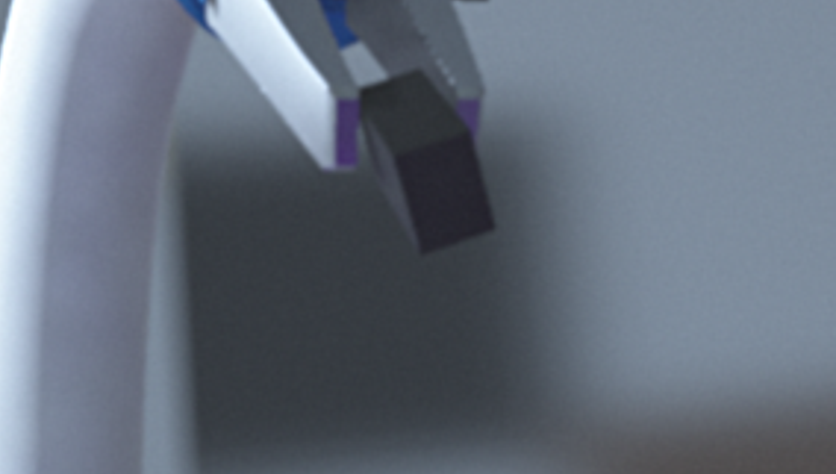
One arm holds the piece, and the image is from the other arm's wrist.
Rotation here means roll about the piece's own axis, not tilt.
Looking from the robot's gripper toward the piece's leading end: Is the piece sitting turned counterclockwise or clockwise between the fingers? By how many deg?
clockwise, 17°
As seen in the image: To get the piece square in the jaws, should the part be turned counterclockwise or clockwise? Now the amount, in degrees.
clockwise, 17°
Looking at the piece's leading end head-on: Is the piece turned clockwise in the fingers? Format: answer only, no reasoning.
no
